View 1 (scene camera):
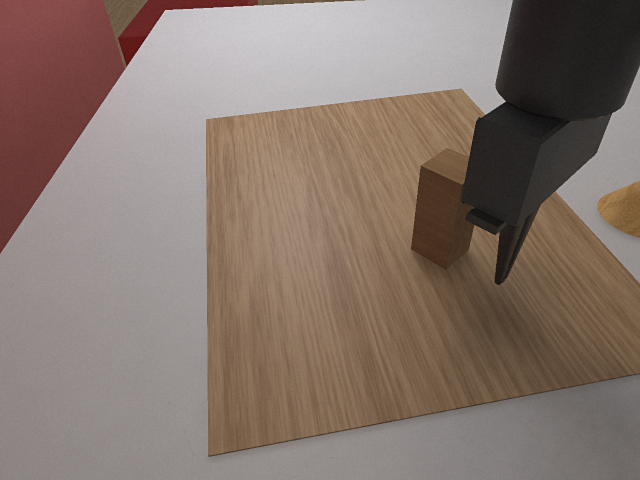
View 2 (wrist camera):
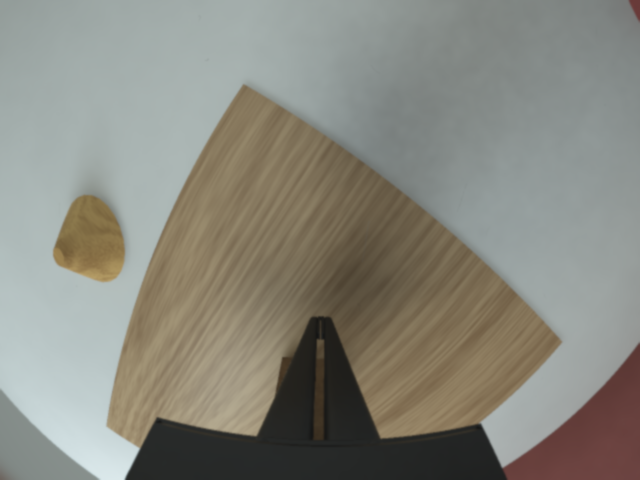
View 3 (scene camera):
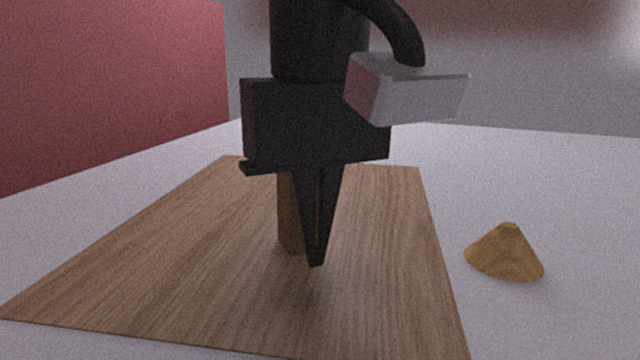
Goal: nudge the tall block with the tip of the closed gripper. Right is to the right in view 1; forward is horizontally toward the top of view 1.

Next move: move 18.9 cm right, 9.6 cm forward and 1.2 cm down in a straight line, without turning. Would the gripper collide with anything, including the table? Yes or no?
Yes
